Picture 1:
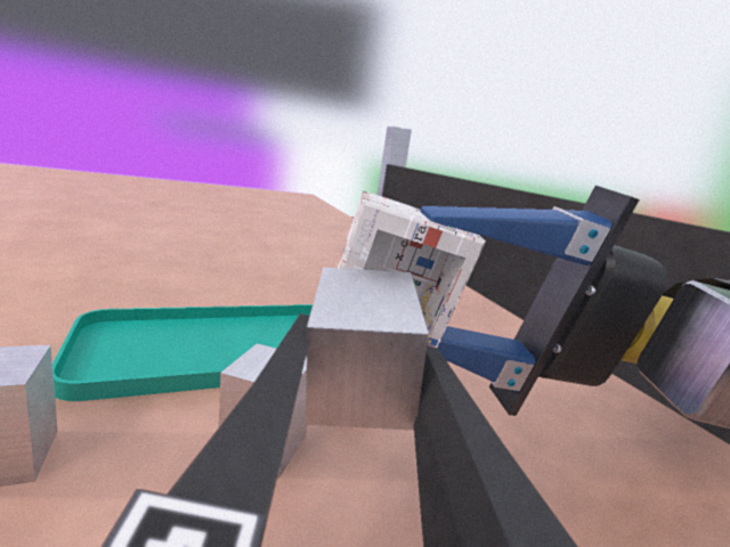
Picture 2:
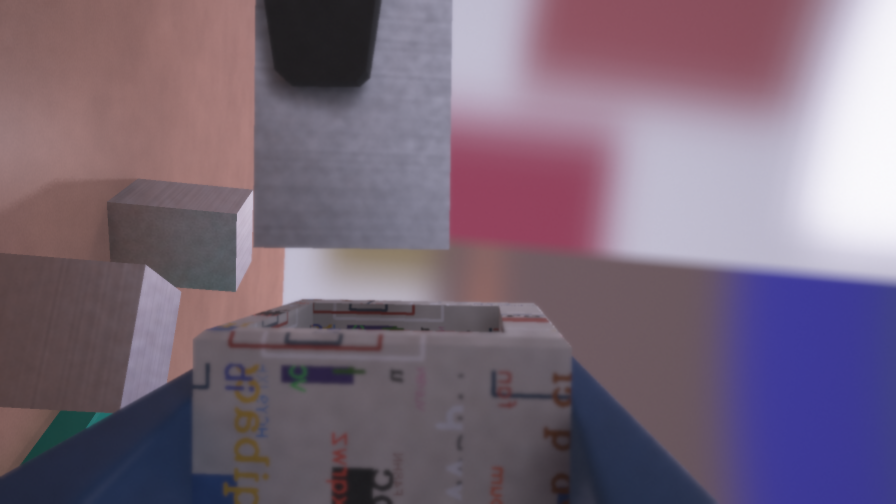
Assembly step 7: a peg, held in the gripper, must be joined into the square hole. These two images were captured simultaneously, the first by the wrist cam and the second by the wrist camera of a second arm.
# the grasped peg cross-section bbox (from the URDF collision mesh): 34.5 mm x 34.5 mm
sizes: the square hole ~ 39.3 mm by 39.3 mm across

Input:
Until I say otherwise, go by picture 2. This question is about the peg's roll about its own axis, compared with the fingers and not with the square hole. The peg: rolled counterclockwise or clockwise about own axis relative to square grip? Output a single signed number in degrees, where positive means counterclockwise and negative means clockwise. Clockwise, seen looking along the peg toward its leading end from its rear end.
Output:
12
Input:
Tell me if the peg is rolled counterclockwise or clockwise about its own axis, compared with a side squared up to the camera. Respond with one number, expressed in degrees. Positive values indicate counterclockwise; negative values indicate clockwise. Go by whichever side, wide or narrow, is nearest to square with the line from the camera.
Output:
3
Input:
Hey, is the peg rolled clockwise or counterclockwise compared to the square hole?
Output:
counterclockwise
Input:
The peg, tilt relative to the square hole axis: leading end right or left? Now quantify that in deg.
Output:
0°
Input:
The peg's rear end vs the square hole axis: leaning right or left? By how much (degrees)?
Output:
0°
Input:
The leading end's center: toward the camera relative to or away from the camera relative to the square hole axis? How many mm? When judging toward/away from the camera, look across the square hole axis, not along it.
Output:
away, 16.8 mm
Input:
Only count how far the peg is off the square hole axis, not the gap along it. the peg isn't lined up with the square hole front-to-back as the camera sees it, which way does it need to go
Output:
forward, toward the camera
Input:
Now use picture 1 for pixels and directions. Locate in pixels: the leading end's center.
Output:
(364, 309)
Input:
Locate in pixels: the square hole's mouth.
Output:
(405, 285)
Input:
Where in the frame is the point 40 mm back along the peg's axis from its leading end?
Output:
(364, 364)
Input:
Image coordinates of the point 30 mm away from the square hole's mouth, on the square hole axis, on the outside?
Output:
(413, 316)
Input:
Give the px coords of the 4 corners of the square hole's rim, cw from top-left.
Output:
(377, 229), (465, 257), (431, 335), (348, 311)
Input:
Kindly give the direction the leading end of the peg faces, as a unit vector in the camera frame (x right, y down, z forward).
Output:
[0.00, -0.36, 0.93]
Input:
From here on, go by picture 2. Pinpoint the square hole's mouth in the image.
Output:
(392, 315)
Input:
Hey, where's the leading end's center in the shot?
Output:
(349, 247)
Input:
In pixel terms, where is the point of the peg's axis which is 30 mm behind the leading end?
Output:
(350, 99)
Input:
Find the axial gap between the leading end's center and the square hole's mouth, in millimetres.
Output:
11.9 mm
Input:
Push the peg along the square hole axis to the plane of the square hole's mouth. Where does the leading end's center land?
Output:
(348, 305)
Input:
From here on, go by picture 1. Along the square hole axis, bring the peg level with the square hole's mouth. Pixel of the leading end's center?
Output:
(364, 297)
